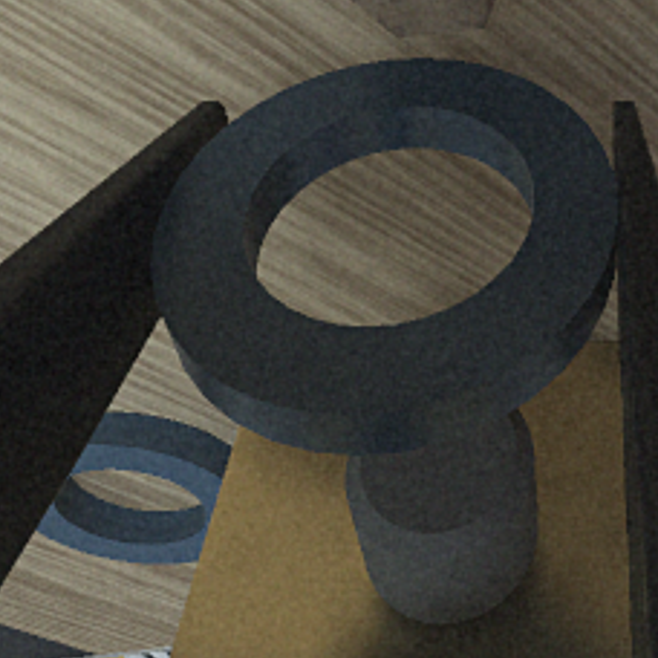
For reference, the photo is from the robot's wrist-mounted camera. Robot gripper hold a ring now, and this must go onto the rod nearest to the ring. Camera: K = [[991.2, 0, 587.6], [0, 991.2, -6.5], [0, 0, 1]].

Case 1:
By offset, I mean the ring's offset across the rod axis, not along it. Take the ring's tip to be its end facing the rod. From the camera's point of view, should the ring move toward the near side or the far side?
Toward the far side.

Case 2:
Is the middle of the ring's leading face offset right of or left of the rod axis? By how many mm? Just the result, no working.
0.6 mm left

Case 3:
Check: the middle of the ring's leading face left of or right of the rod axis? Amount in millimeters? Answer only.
0.6 mm left

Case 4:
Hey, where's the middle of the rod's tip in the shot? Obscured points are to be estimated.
[439, 453]

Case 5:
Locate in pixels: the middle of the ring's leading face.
[398, 246]

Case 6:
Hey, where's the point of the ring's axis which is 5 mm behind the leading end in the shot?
[392, 210]

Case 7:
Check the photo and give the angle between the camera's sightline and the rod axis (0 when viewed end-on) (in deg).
30

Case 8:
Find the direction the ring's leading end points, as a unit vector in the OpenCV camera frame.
[0.00, 0.81, 0.59]

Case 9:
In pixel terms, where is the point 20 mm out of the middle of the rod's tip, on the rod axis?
[422, 351]

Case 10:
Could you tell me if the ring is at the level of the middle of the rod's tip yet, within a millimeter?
no

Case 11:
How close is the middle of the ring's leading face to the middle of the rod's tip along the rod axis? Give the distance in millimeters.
37.6 mm

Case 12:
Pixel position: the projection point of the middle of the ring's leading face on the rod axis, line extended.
[403, 239]

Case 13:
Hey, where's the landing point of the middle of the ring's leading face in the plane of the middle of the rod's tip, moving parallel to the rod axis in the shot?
[435, 461]
